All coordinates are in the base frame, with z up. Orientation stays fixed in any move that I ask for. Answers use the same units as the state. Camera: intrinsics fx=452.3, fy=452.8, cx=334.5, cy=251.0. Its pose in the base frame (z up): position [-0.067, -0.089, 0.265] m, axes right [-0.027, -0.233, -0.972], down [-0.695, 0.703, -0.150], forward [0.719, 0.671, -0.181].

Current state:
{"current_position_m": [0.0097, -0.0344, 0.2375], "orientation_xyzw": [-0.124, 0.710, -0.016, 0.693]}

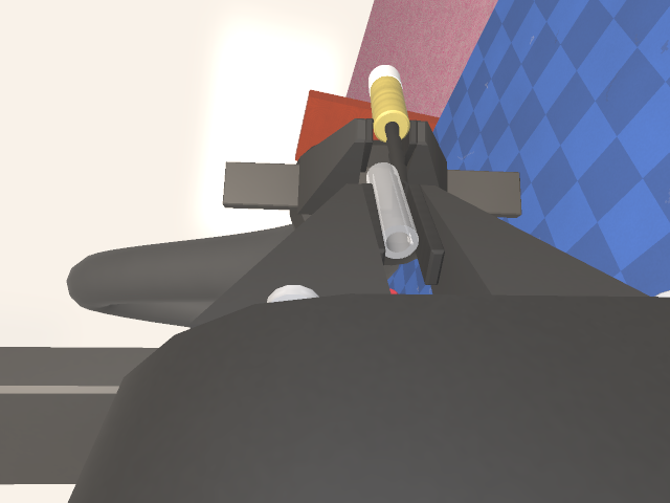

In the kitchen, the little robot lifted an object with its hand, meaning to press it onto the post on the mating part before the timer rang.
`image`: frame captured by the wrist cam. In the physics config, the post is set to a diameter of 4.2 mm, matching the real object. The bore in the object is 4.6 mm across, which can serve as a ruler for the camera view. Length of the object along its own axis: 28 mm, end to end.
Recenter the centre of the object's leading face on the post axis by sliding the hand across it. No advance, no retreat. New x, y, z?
[0.0095, -0.0325, 0.2320]
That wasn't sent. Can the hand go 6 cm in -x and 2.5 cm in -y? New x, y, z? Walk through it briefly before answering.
Now at [0.0097, -0.0344, 0.2375]
Move by [-0.0600, -0.0250, 0.0000]
x: 0.0097 - 0.0600 = -0.0503
y: -0.0344 - 0.0250 = -0.0594
z: 0.2375 + 0.0000 = 0.2375
=> [-0.0503, -0.0594, 0.2375]
